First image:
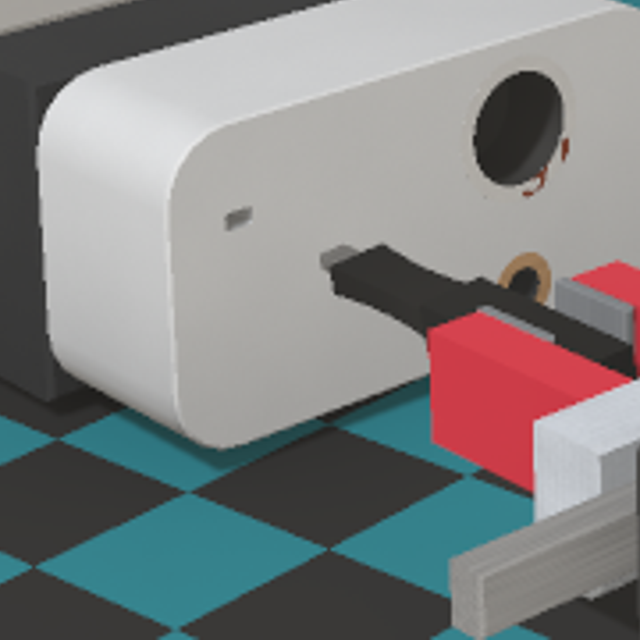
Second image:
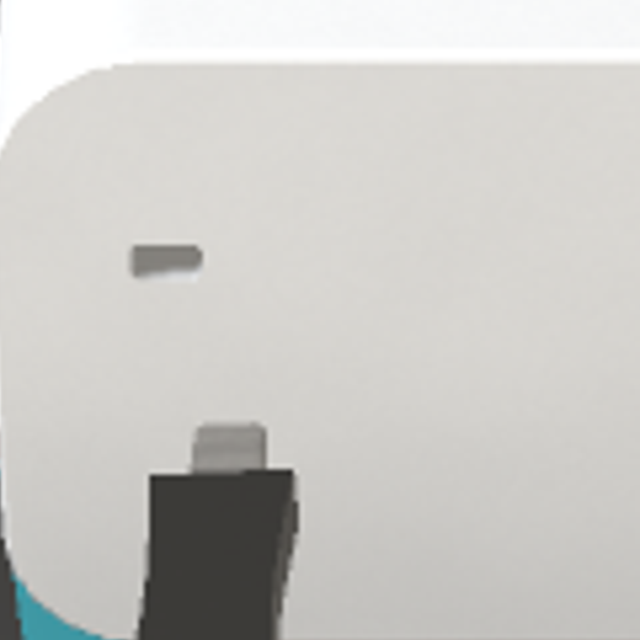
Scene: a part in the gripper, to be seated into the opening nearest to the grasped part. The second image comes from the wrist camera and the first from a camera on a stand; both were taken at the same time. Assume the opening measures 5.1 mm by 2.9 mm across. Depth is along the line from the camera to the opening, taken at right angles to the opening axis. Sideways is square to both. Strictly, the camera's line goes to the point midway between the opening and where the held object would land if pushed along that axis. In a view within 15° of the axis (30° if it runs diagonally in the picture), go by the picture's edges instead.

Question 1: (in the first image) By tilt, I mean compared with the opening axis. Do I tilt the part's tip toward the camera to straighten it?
Yes.
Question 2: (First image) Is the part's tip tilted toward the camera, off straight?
No.
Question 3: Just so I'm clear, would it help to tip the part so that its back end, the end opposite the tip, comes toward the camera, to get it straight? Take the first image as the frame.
No
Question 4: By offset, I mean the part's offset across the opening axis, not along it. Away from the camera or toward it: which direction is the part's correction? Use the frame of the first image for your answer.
Toward the camera.
